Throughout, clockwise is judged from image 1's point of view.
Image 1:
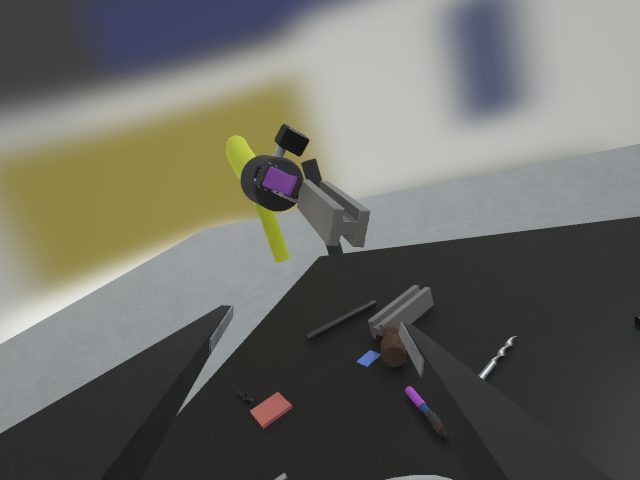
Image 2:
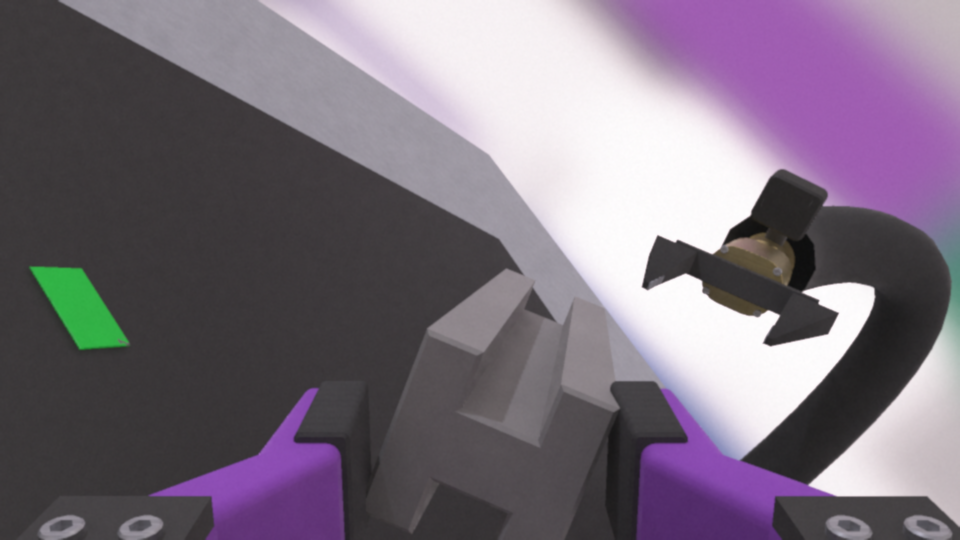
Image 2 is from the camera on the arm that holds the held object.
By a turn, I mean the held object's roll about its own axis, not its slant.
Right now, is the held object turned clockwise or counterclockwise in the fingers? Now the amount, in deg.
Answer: 21.3° counterclockwise
